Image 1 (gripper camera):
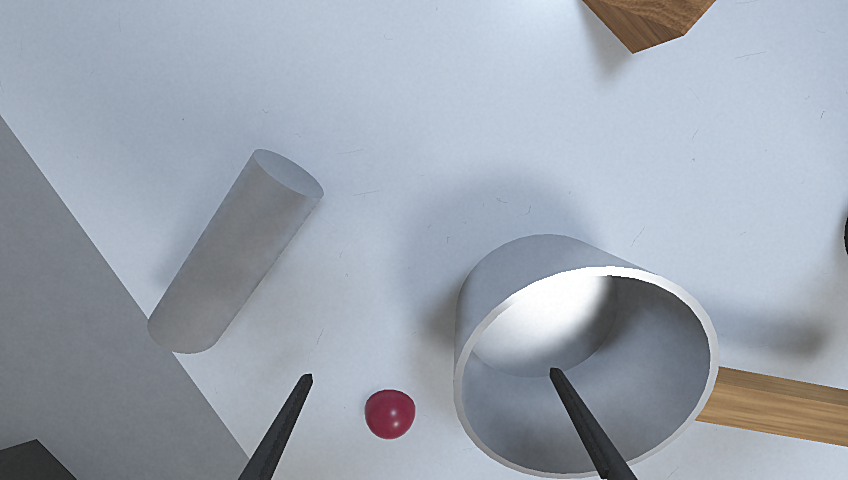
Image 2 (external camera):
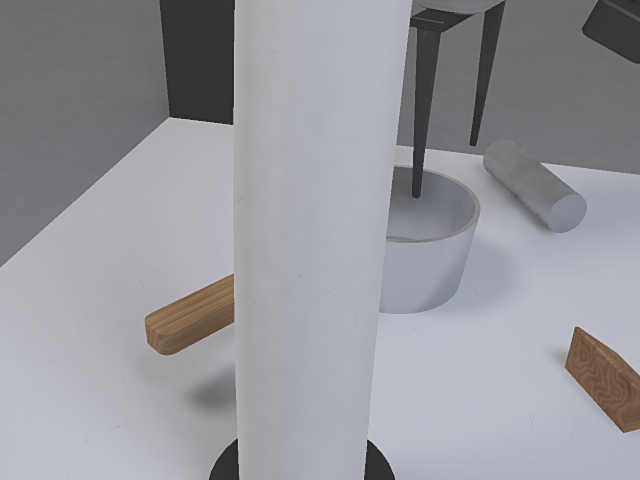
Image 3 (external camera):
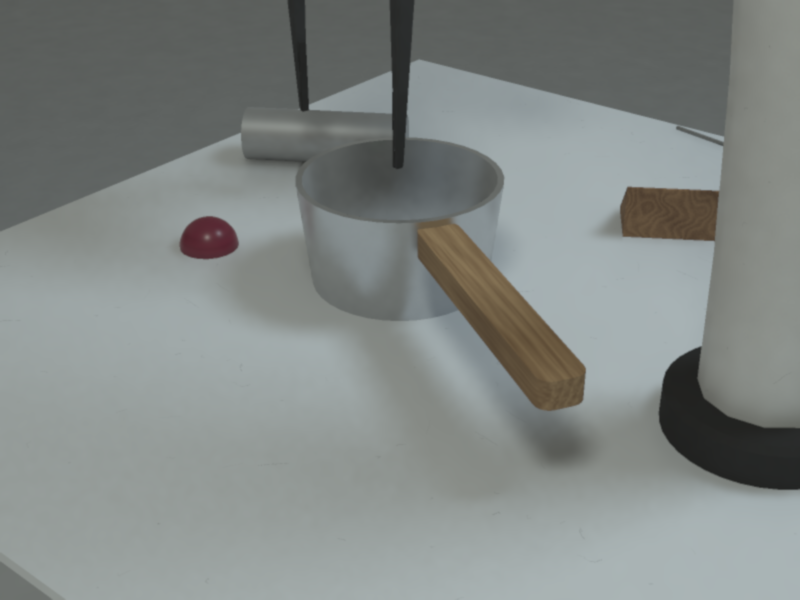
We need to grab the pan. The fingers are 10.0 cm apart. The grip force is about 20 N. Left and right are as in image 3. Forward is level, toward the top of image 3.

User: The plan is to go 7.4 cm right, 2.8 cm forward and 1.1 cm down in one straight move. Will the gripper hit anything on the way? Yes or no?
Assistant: Yes
